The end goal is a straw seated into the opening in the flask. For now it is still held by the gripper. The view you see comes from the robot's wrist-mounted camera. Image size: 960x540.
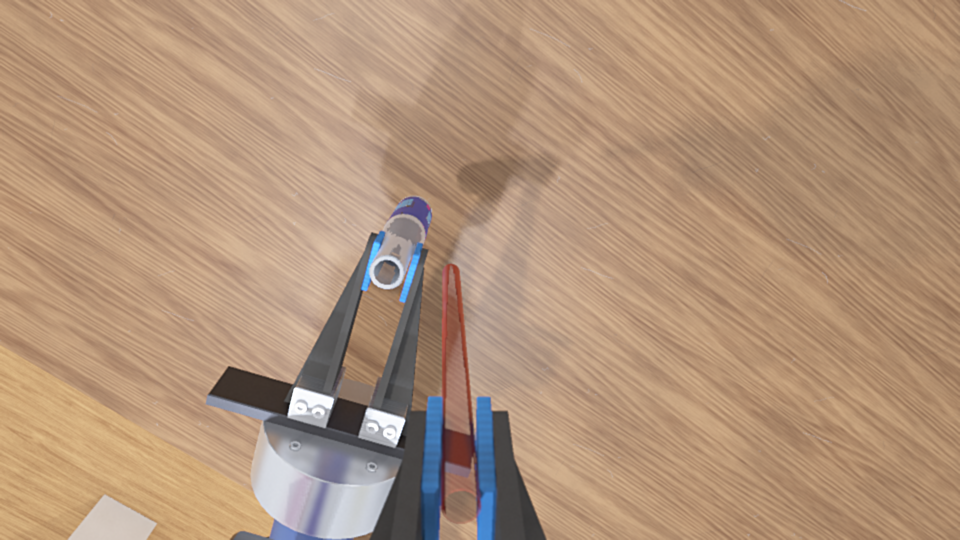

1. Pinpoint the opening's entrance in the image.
(386, 272)
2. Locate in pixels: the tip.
(451, 272)
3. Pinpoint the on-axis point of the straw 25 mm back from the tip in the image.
(452, 294)
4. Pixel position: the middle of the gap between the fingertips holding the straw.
(459, 426)
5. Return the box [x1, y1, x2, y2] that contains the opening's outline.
[373, 259, 400, 285]
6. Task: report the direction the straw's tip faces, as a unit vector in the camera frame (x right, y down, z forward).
[-0.06, -0.24, 0.97]
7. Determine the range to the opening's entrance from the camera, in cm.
23.7 cm
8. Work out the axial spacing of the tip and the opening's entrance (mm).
19.2 mm
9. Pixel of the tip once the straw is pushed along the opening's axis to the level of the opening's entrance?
(452, 257)
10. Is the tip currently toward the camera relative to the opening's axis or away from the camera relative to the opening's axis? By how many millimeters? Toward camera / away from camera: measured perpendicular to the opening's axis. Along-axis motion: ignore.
toward, 12.1 mm
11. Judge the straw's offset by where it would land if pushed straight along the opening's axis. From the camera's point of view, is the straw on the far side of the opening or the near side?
The near side
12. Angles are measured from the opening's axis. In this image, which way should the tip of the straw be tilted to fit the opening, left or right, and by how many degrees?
Right, 2 degrees
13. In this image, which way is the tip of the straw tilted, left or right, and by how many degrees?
Left, 2 degrees
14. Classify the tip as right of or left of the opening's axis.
right
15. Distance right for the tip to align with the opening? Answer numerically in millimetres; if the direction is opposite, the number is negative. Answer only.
-21.0
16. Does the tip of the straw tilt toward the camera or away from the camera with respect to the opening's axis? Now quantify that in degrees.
away, 1 deg
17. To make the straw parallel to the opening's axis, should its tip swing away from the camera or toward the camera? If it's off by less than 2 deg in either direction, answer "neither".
neither
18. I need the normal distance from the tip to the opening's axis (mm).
24.2 mm
